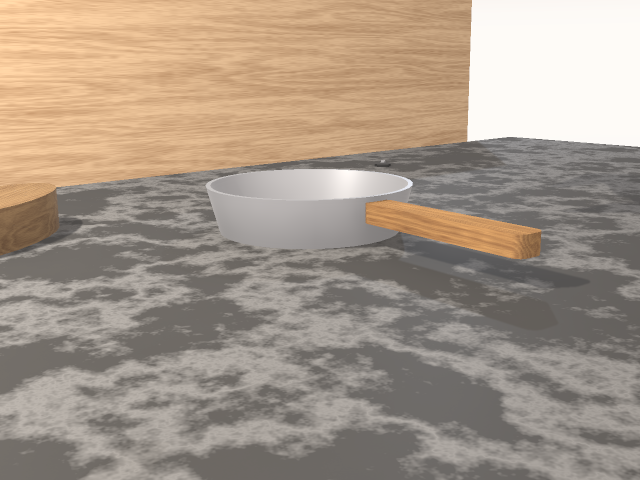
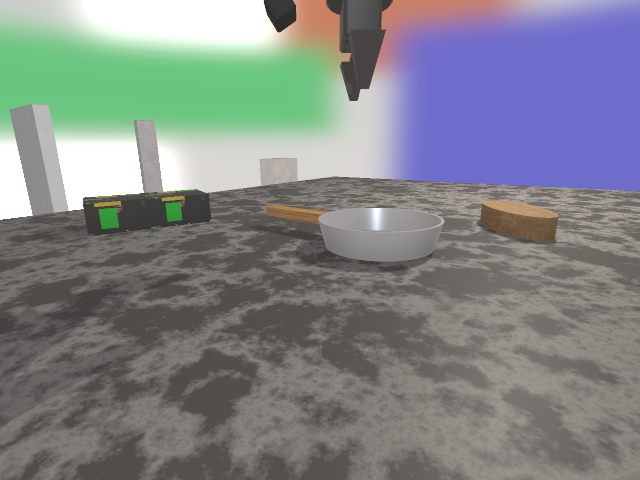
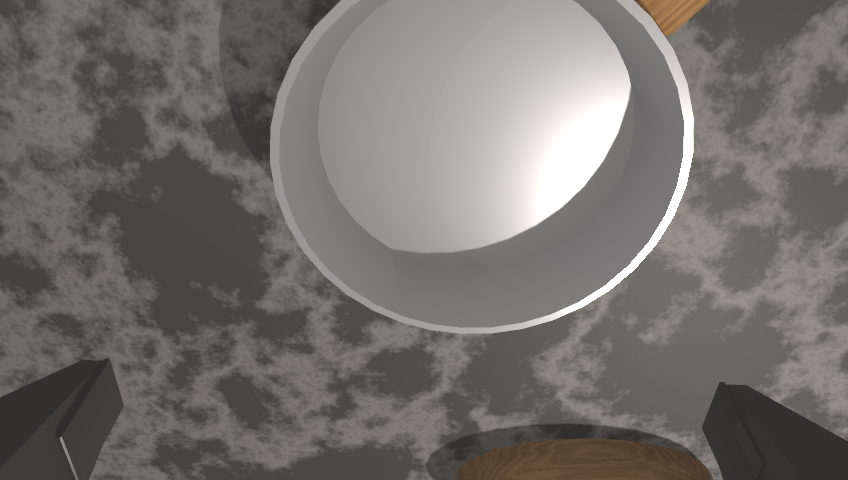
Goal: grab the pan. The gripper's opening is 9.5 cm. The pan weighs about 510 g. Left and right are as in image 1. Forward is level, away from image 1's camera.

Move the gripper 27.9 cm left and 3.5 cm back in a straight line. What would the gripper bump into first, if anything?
Nothing
